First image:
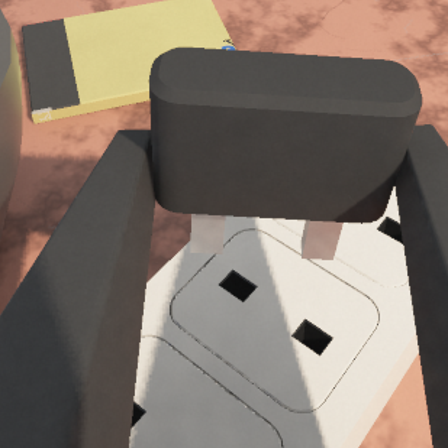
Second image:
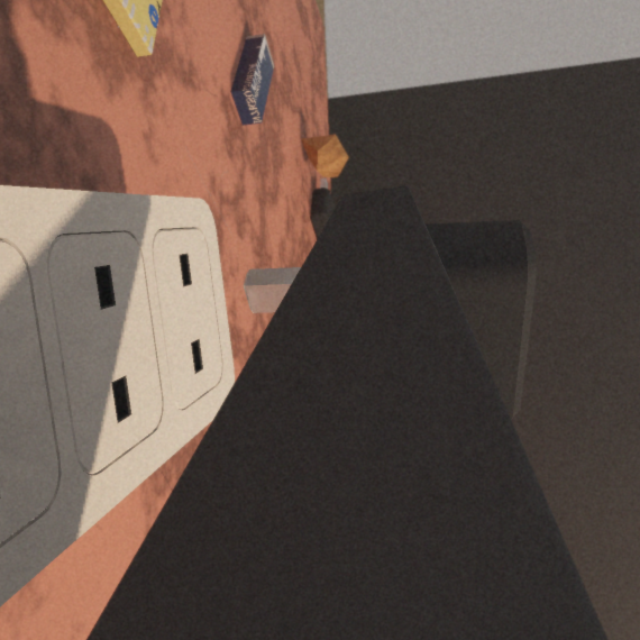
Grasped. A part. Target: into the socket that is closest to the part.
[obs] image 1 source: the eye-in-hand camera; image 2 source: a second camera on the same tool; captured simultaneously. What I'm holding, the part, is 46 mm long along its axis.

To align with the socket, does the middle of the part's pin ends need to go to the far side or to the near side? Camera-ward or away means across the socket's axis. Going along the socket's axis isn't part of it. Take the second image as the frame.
Far side
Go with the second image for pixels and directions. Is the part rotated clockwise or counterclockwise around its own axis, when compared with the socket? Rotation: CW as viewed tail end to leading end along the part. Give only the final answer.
Counterclockwise
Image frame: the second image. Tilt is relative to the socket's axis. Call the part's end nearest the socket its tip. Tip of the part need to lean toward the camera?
No
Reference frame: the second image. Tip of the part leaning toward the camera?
Yes
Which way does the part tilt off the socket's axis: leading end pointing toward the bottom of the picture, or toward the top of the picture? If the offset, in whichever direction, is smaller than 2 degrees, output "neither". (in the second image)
Up
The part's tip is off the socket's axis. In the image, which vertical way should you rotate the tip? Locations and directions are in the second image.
Down
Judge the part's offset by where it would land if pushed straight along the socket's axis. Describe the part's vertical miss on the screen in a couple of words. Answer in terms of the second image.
Too far down
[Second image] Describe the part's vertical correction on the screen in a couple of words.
Move it up
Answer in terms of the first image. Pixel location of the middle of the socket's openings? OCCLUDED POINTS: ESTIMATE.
(273, 310)
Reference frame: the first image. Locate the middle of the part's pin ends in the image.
(262, 249)
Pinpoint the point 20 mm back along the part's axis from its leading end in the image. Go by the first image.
(271, 184)
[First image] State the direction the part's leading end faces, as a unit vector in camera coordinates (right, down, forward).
[-0.06, 0.72, 0.69]
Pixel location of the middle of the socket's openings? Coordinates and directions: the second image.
(113, 343)
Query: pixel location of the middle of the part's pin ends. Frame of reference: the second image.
(261, 336)
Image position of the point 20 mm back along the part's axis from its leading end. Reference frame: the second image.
(373, 332)
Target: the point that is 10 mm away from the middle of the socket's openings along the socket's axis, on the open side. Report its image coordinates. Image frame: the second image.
(163, 339)
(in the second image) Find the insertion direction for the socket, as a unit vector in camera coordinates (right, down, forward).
[-0.99, 0.09, 0.12]
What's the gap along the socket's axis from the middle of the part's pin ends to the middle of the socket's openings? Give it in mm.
31.0 mm
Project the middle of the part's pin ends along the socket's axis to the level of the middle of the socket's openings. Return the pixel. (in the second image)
(98, 350)
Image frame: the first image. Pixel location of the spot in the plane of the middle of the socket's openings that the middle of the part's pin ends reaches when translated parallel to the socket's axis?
(260, 327)
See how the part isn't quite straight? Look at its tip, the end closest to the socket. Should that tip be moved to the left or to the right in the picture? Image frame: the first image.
Right
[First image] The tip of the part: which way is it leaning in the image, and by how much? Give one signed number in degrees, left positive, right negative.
4°
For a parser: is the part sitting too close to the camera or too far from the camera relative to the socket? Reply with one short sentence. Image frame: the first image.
It is too close to the camera.
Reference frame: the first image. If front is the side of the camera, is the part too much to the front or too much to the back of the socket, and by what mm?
Too much to the front, 4.7 mm.
